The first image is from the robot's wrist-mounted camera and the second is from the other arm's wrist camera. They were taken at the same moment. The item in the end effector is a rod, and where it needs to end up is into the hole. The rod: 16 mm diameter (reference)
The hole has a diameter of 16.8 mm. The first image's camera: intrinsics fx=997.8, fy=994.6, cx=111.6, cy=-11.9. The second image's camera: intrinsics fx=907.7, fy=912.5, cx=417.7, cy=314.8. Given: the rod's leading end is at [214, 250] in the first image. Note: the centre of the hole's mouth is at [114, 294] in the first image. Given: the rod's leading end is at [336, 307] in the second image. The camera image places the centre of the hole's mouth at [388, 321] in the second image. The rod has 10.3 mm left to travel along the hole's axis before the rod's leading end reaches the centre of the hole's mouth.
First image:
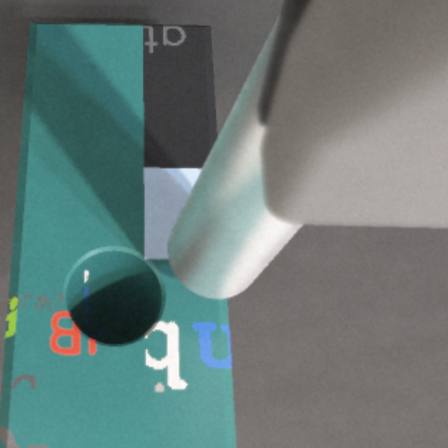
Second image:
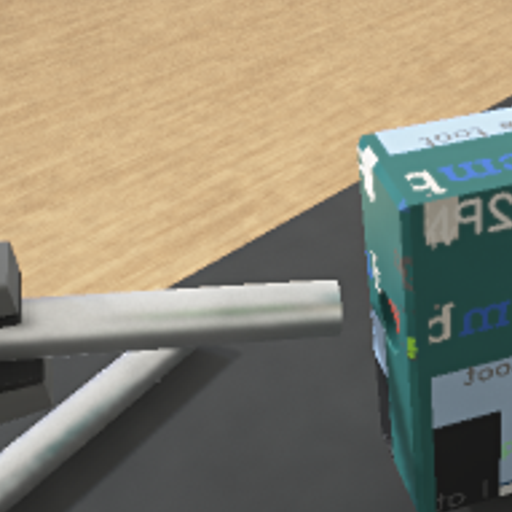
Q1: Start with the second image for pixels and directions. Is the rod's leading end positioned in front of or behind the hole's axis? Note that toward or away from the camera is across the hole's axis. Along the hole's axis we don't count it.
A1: behind

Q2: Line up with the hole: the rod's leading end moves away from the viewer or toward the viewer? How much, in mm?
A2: toward, 15.6 mm

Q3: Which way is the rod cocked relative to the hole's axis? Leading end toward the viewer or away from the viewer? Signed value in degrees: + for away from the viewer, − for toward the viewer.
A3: +1

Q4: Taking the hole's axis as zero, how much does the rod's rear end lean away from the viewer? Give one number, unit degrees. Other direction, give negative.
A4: -1

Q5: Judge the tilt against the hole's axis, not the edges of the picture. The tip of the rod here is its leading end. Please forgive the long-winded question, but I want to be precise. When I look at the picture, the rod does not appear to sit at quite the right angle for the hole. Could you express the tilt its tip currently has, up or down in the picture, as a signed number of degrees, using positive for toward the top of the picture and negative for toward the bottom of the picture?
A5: -9°

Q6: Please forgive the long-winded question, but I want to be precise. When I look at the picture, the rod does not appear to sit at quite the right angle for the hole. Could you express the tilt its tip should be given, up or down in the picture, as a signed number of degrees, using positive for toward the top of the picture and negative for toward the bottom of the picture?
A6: +9°
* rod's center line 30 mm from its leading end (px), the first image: [253, 192]
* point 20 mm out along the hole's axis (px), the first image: [116, 247]
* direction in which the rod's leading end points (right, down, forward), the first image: [-0.10, 0.50, 0.86]
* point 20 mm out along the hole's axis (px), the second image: [316, 339]
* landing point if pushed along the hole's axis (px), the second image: [371, 299]
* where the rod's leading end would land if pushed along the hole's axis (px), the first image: [208, 274]

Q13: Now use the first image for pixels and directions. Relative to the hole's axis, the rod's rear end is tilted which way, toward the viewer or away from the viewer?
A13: toward

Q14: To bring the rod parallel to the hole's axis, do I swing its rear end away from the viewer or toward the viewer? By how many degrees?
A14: away, 7°

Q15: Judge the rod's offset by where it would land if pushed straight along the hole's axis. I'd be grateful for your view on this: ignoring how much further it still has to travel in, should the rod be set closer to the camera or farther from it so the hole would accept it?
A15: closer
